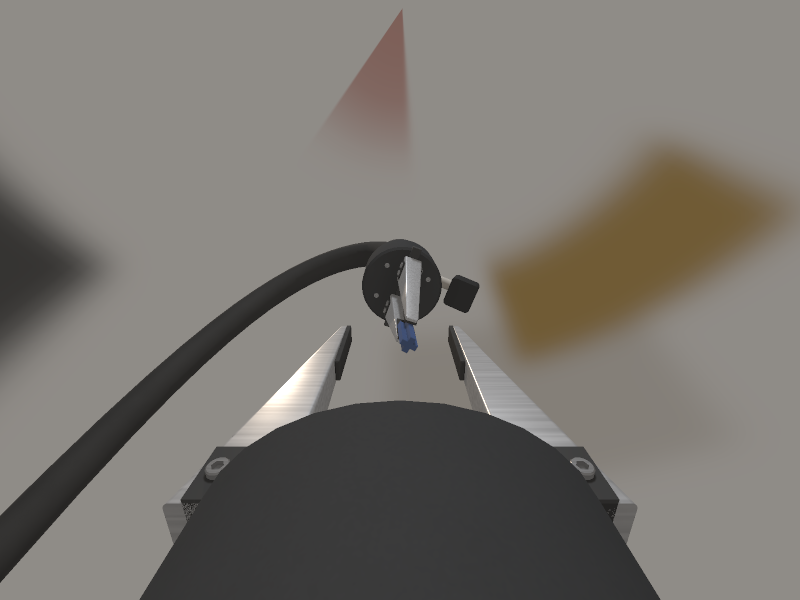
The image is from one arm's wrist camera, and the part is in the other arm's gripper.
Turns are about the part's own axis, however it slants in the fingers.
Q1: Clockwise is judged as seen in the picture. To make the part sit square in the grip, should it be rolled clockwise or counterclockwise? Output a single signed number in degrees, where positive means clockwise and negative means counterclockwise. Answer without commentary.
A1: -11
